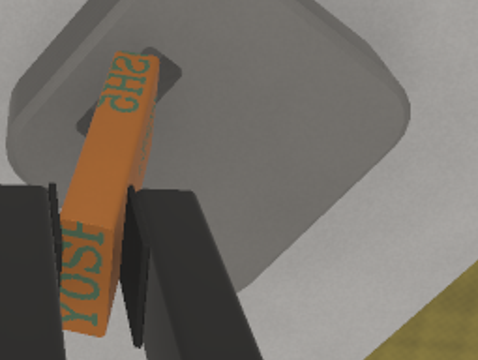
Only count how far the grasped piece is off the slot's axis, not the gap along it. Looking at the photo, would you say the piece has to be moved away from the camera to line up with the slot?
Yes

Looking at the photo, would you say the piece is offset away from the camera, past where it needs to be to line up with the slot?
No

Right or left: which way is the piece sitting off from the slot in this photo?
right

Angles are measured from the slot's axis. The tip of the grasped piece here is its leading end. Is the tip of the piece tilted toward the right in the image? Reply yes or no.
yes

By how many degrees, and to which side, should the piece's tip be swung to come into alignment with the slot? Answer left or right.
14 degrees, left

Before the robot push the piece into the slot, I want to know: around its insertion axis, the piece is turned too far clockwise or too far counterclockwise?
Too far counterclockwise

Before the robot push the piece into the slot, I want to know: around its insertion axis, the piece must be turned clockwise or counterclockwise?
Clockwise

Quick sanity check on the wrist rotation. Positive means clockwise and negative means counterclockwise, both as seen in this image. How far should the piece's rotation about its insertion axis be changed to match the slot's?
36°

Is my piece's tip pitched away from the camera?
No.
